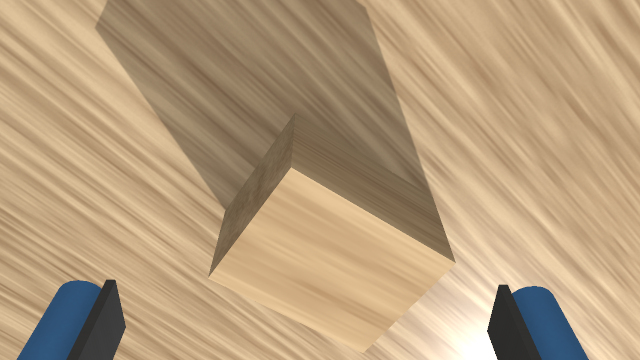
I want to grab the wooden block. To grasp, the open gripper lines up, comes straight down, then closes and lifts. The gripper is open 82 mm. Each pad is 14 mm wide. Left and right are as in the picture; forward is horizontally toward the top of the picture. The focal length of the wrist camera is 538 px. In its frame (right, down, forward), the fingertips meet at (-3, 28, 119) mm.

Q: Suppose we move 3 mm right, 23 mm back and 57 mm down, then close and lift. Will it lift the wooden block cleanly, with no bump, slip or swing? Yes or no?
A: Yes

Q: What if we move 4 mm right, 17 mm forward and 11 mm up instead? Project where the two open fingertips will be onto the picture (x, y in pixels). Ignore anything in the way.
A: (104, 278) and (541, 284)

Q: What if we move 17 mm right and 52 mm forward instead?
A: (165, 75) and (639, 84)

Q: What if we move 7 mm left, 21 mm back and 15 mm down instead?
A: (126, 322) and (437, 325)

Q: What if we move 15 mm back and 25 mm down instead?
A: (160, 279) and (457, 283)

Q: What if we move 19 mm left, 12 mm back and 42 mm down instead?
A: (107, 232) and (382, 236)
